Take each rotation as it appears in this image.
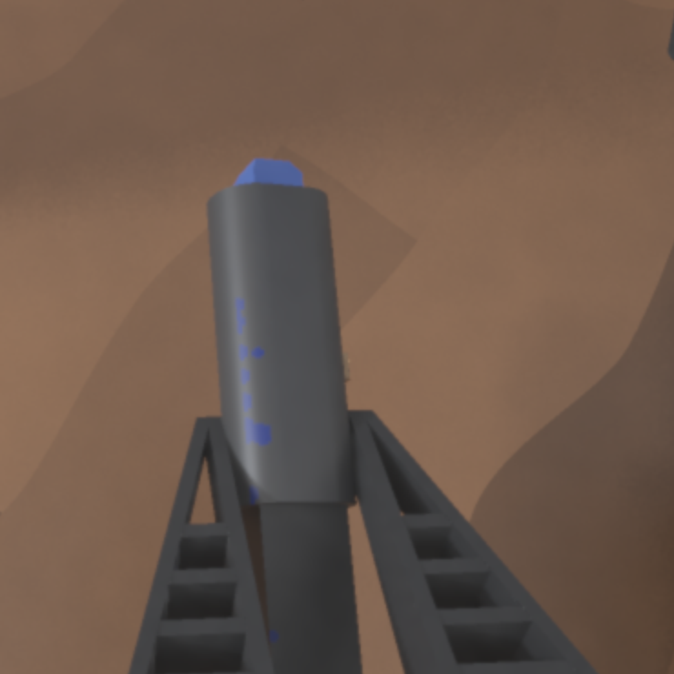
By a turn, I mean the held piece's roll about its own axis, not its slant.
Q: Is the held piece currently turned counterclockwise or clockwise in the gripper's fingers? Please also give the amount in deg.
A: clockwise, 17°
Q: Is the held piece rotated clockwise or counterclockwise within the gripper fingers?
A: clockwise
